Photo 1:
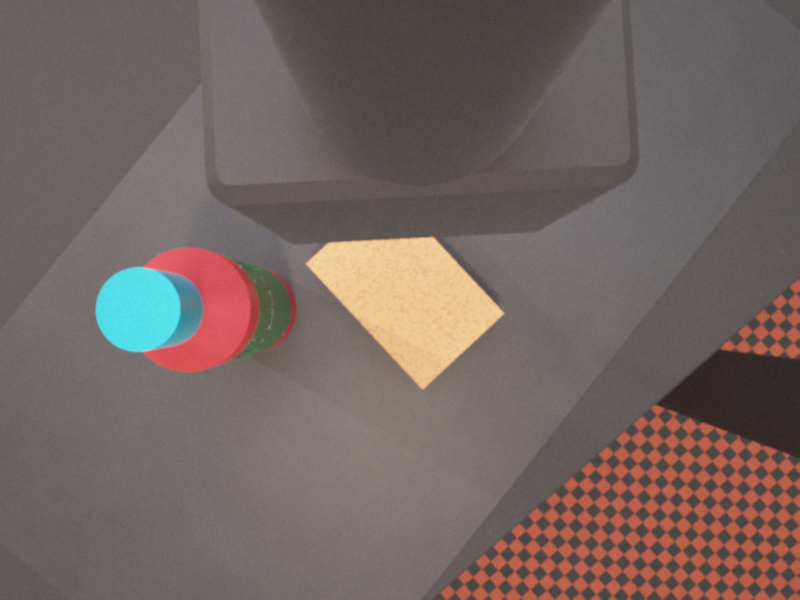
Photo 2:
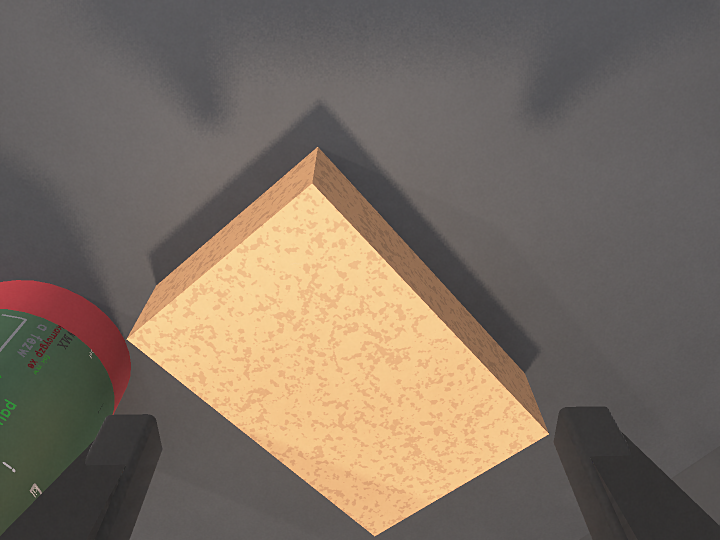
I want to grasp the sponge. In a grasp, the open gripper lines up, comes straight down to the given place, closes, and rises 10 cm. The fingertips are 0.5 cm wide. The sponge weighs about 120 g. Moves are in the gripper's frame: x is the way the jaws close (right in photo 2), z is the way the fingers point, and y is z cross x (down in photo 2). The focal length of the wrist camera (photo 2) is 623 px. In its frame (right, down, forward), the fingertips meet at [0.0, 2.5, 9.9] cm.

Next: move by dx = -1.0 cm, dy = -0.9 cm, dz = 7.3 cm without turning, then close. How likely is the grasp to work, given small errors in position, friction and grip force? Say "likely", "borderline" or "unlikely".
unlikely

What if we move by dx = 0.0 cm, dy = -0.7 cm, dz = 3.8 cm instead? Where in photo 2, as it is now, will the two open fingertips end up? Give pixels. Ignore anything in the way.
[204, 279] and [505, 274]

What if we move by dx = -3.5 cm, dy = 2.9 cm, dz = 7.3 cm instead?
[121, 331] and [343, 327]
